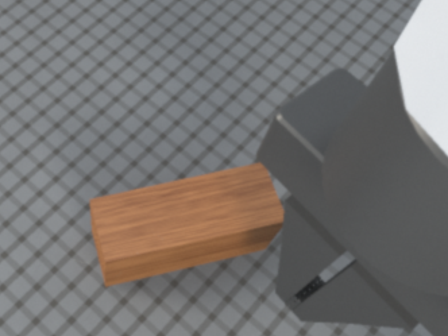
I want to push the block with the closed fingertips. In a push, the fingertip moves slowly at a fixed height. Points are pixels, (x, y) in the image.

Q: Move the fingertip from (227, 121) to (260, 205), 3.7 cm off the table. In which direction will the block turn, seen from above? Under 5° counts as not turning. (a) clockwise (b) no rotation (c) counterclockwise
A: a
